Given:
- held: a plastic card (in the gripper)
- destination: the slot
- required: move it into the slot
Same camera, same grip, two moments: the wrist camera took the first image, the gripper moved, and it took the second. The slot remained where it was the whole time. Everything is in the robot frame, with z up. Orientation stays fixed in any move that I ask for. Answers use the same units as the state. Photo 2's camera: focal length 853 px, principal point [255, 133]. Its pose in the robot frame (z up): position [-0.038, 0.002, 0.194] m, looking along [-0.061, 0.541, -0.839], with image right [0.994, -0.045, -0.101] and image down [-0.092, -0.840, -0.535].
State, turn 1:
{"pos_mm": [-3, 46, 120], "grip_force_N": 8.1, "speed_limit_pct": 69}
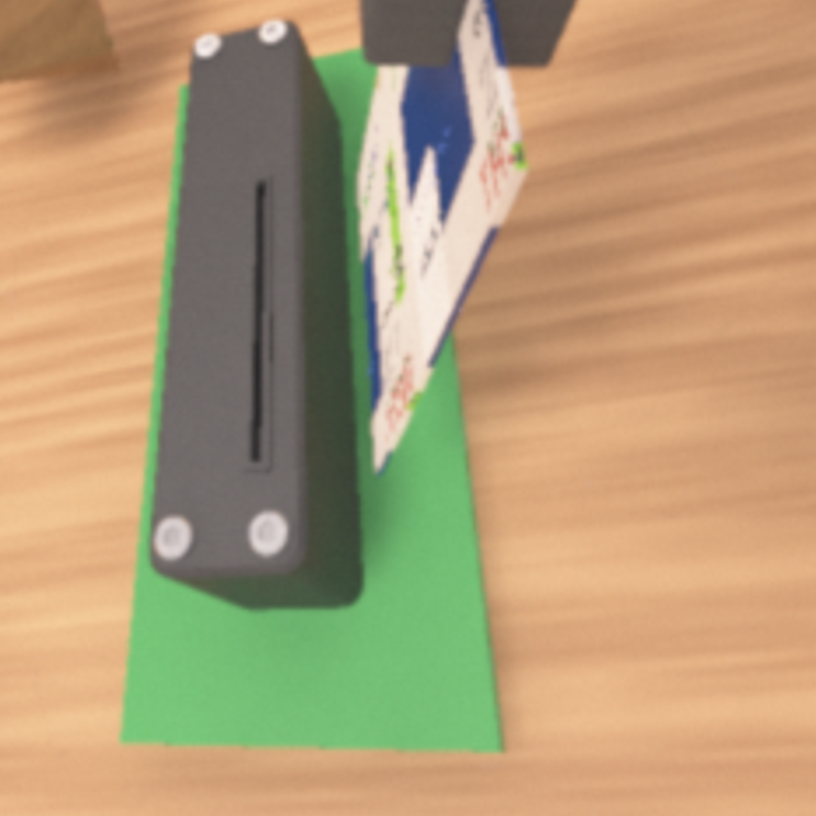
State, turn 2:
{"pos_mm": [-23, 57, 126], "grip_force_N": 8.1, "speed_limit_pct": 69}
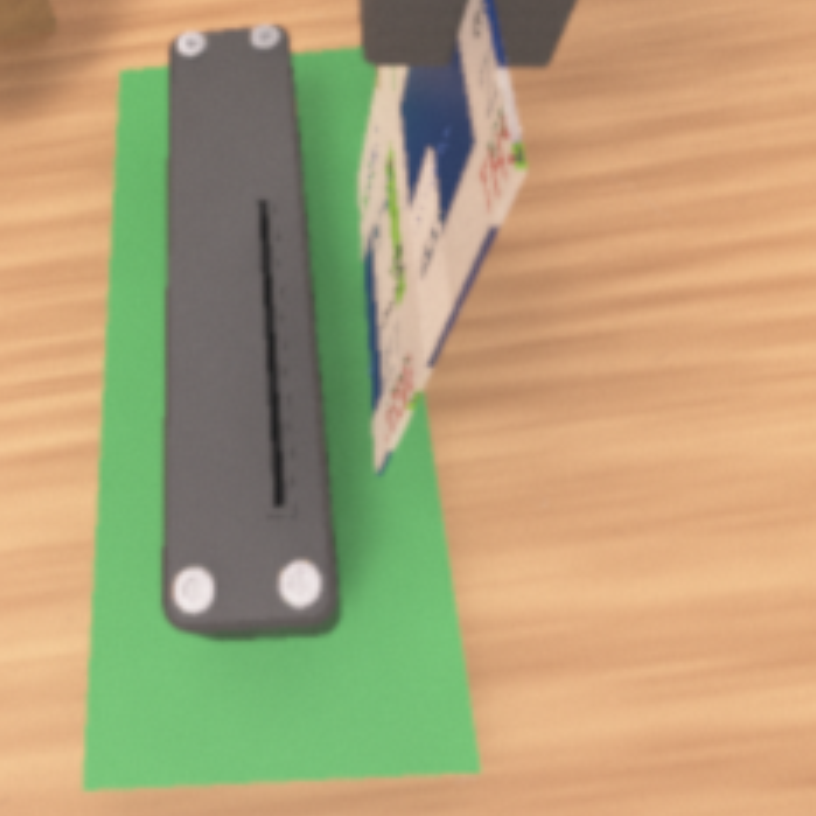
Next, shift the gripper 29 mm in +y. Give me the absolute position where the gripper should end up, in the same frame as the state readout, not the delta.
[-23, 86, 126]
